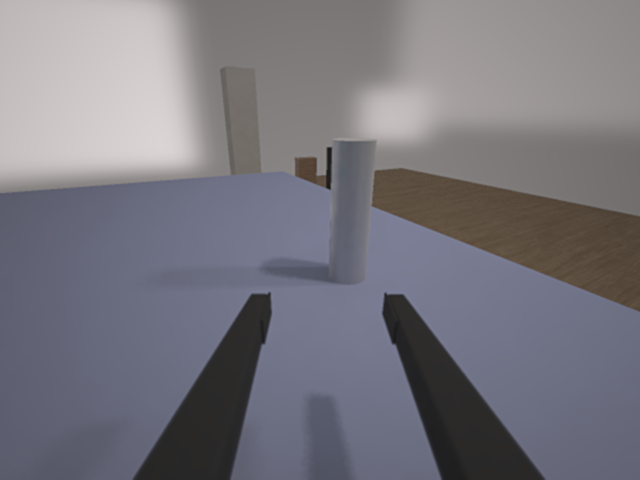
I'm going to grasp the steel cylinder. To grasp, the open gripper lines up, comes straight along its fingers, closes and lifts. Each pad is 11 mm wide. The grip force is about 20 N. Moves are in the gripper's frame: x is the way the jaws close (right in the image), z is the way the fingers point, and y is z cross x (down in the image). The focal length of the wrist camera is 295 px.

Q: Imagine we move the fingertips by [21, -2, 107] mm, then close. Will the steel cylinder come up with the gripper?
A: No

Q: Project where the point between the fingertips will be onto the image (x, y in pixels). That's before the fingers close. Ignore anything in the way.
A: [350, 217]

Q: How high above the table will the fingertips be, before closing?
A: 57 mm

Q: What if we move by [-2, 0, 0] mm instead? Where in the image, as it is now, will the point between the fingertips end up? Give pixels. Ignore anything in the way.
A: [323, 303]

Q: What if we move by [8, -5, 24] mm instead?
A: [342, 263]

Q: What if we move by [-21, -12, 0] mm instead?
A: [273, 277]

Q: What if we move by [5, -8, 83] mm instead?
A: [330, 219]

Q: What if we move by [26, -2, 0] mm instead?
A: [392, 298]

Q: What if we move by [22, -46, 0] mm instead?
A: [395, 191]

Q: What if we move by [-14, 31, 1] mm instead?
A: [295, 359]
